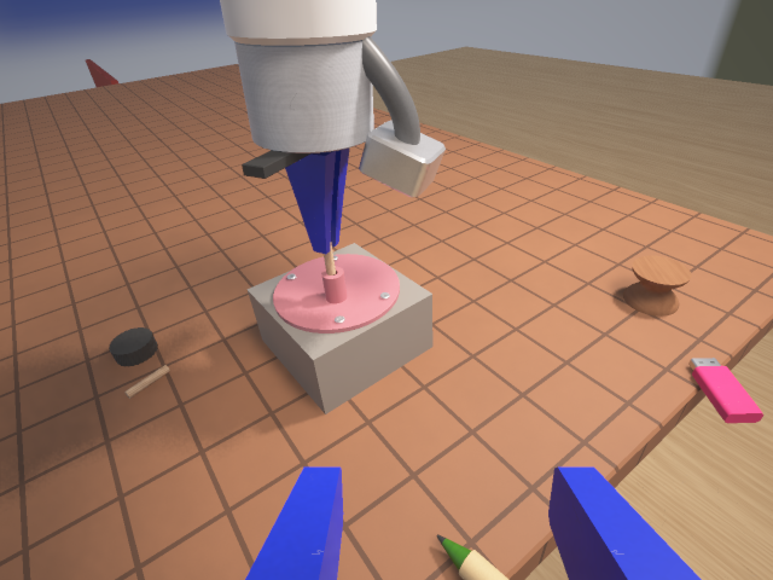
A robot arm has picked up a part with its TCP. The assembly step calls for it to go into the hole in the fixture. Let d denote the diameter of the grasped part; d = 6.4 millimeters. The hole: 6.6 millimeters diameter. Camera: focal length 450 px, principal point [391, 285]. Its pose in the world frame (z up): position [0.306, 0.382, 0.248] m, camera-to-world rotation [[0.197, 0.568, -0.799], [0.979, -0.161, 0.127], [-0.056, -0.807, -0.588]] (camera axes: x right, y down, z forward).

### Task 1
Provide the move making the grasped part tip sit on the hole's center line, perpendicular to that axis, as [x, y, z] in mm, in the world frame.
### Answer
[-0.2, 0.9, 0.0]

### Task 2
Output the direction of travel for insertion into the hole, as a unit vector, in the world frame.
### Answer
[0.00, 0.00, -1.00]

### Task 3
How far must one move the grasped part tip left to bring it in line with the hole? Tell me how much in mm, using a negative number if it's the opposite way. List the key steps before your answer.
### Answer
Tip at [331, 272], hole at [332, 272]
Gap along the axis ≈ 0.2 mm
Pushed straight in, it lands at [331, 273]
Its miss has a component of 1.4 px left
Scale that way ≈ 1.48 px/mm
Offset = 1.4 / 1.48 = 0.9 mm
Answer: -0.9

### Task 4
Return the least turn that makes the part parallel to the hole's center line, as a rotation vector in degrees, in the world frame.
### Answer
[0, 0, 0]

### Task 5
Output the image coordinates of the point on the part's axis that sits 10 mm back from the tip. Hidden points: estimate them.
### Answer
[329, 260]

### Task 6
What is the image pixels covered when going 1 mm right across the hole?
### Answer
1.5

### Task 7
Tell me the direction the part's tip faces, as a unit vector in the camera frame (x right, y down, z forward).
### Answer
[0.06, 0.81, 0.58]

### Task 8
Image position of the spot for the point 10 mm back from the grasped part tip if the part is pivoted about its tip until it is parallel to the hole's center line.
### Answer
[329, 260]
